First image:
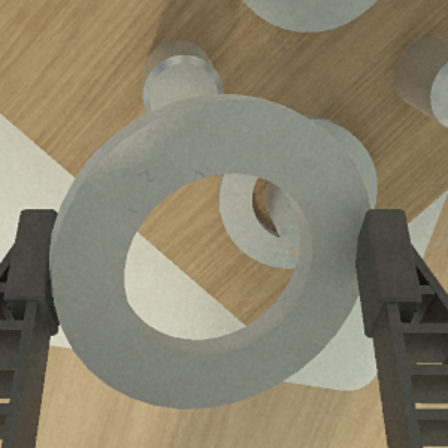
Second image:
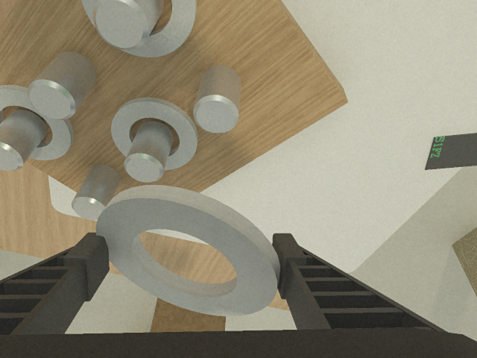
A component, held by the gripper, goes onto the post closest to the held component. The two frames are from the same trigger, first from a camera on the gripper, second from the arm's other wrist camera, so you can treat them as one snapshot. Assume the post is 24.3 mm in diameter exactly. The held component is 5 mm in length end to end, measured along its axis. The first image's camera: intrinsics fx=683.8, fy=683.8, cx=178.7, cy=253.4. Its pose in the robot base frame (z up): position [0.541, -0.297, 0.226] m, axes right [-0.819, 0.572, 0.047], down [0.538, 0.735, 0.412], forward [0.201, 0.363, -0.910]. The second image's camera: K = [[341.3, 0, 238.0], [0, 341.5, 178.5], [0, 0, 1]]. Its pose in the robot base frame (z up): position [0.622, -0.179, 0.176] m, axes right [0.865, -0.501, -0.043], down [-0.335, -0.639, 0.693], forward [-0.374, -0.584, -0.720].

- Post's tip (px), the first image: (184, 98)
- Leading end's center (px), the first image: (212, 256)
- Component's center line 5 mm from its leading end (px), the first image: (221, 268)
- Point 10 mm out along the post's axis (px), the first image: (185, 105)
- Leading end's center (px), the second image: (189, 252)
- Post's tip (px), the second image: (215, 117)
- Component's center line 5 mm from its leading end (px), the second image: (183, 265)
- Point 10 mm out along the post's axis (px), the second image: (213, 128)
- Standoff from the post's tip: 91 mm
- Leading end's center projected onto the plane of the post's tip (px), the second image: (215, 101)
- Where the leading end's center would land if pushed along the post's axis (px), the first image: (184, 131)
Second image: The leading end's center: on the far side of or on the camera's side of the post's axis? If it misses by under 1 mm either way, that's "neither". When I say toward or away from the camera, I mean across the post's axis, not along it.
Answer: Camera's side
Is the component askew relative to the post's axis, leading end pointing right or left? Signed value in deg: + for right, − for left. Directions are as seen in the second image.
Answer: 13
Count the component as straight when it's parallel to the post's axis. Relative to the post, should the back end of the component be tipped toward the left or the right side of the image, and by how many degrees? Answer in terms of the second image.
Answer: Toward the right side, 13 degrees
